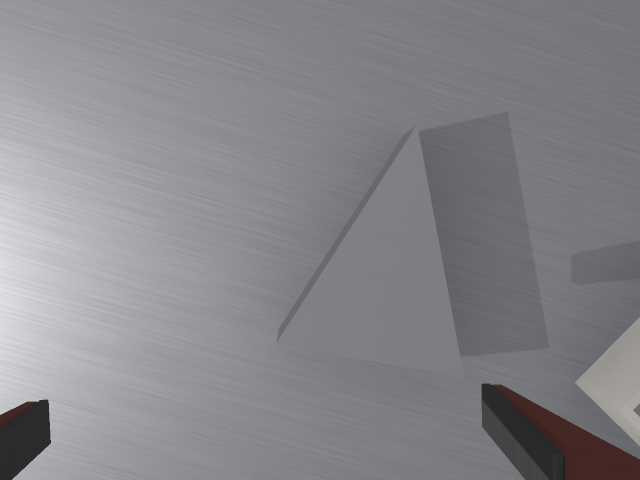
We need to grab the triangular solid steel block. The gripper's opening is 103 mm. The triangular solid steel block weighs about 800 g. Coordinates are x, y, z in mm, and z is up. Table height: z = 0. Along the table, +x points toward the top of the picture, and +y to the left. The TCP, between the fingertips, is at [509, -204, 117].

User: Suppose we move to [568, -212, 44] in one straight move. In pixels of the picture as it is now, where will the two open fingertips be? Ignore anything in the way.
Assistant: [156, 184] and [445, 176]

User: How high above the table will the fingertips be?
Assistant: 44 mm

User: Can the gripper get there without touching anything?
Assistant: Yes

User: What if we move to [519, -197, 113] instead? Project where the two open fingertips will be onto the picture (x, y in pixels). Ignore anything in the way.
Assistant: [25, 376] and [446, 361]

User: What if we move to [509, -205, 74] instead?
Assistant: [112, 371] and [443, 359]

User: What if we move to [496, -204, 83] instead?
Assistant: [100, 423] and [446, 410]

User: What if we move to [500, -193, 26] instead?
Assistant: [121, 361] and [384, 352]

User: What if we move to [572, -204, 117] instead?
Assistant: [43, 156] and [484, 144]

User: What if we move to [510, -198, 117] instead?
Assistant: [24, 418] and [456, 401]

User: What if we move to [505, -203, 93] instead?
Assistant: [82, 403] and [451, 390]
